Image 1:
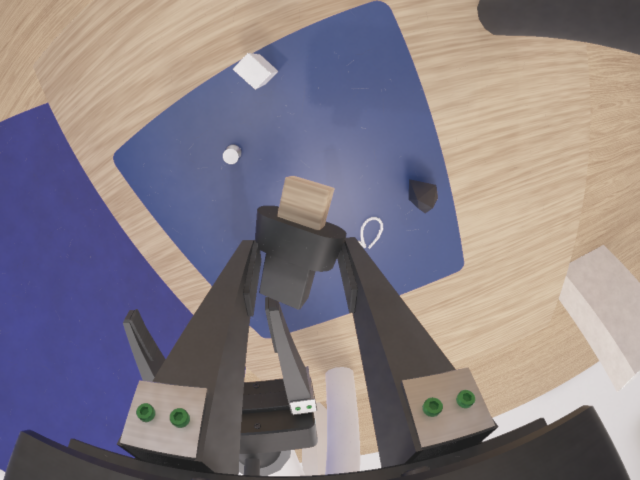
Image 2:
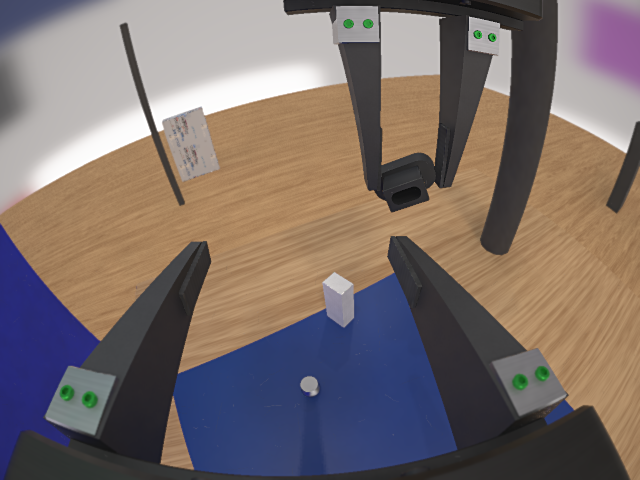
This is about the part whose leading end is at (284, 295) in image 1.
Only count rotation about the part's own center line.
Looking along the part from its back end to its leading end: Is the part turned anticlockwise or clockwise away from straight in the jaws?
clockwise
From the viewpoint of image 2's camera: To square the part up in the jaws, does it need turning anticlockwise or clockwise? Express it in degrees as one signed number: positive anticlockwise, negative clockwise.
-23
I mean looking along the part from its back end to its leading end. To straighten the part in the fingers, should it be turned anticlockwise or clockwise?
anticlockwise
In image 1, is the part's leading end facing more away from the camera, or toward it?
away
